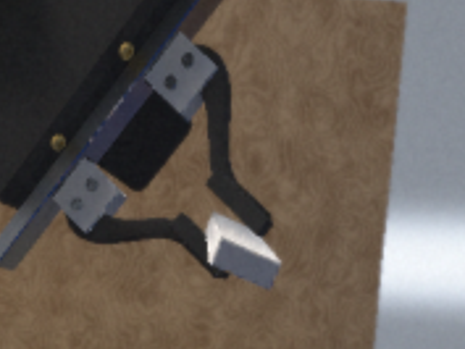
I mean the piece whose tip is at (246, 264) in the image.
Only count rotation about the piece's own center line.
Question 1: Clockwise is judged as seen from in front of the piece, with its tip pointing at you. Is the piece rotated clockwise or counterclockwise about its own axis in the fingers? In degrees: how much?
Counterclockwise, 20°
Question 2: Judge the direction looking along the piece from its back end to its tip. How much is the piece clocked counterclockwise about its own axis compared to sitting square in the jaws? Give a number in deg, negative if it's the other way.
-20
